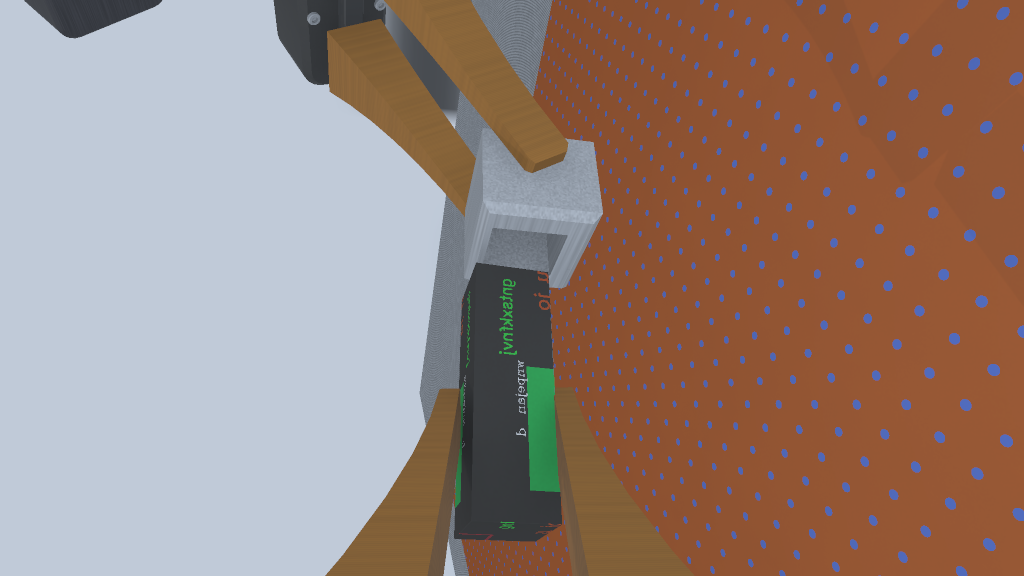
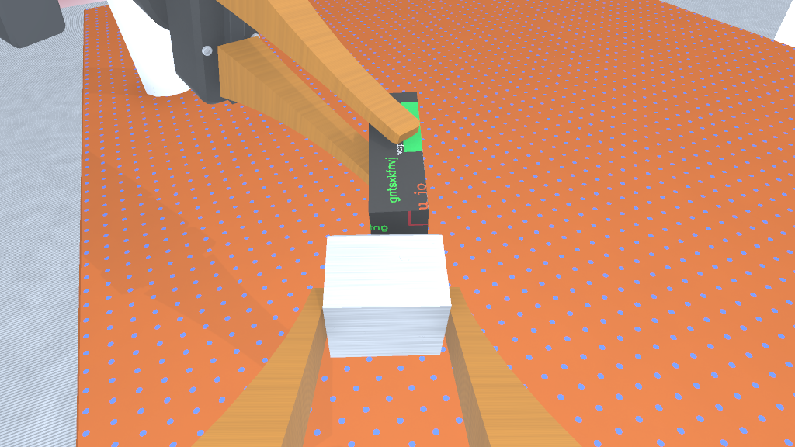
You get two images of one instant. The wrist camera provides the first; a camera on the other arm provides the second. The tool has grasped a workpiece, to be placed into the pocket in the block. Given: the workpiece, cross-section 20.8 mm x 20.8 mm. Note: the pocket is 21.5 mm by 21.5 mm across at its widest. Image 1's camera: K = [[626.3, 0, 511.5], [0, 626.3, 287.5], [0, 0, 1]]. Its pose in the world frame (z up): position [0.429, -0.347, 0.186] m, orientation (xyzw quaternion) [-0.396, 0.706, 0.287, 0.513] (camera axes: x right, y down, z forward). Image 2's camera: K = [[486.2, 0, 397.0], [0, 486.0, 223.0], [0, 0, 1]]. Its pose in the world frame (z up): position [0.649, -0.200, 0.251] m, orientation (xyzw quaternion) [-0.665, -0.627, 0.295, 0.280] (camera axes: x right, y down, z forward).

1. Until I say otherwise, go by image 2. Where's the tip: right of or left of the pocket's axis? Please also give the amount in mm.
5.8 mm right
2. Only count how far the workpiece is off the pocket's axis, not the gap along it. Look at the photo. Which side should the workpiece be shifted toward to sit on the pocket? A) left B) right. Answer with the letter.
A
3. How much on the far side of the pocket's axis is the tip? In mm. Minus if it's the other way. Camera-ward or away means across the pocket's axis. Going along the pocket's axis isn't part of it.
-4.5
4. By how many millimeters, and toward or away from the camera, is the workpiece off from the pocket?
4.5 mm toward the camera.
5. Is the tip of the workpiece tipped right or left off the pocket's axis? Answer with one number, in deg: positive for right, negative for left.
0
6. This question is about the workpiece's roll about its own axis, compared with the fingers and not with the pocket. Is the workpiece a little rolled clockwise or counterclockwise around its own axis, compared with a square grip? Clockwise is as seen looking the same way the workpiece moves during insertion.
clockwise
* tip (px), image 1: (503, 286)
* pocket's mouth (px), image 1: (522, 253)
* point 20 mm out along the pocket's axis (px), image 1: (525, 313)
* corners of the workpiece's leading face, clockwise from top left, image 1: (476, 262), (548, 271), (528, 308), (461, 300)
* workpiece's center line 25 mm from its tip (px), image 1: (504, 365)
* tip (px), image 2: (399, 229)
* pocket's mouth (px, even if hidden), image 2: (384, 256)
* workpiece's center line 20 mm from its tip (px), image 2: (397, 189)
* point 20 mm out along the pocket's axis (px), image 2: (383, 214)
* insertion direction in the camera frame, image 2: [0.04, 0.76, -0.64]
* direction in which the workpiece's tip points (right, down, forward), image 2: [0.04, 0.77, -0.63]
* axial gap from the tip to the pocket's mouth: 8.3 mm
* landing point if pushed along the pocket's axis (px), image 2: (400, 248)
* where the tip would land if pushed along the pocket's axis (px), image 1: (503, 262)
